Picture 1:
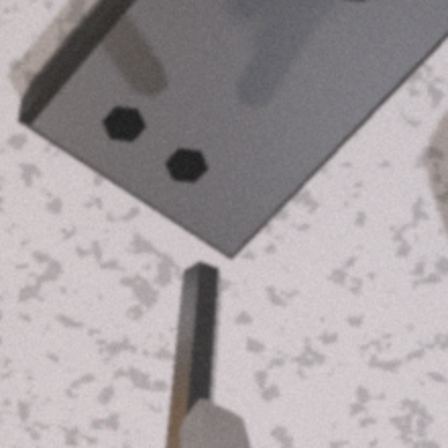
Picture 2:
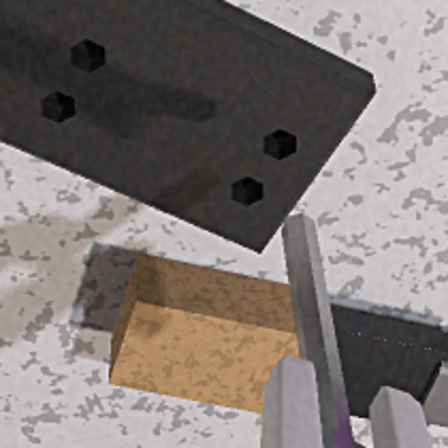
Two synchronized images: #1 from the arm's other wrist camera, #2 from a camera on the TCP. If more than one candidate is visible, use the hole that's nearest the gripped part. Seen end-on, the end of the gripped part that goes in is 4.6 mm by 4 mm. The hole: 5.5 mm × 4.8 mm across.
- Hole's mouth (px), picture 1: (186, 165)
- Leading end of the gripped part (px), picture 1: (202, 276)
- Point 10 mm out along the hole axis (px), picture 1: (188, 210)
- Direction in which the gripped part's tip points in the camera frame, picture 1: [0.12, -0.51, 0.85]
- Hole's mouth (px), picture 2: (279, 144)
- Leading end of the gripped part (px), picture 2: (297, 224)
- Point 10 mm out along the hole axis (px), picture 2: (284, 184)
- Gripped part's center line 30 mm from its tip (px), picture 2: (326, 400)
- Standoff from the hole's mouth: 21 mm
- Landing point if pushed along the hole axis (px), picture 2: (287, 135)
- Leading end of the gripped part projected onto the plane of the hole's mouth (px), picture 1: (198, 174)
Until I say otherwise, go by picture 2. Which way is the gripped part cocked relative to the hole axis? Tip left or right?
Left
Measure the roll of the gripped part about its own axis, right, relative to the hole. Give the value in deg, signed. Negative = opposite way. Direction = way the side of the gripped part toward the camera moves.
14
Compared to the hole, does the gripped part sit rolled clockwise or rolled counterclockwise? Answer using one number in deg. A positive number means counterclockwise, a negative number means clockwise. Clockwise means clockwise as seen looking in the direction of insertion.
-14
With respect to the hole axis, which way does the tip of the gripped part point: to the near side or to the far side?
Near side
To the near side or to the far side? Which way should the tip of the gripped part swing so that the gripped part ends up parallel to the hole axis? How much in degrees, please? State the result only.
Far side, 4°
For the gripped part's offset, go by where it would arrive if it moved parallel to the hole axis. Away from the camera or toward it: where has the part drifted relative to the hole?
Toward it
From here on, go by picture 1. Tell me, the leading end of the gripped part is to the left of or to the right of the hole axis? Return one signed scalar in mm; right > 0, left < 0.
1
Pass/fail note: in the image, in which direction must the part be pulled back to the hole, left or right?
Left
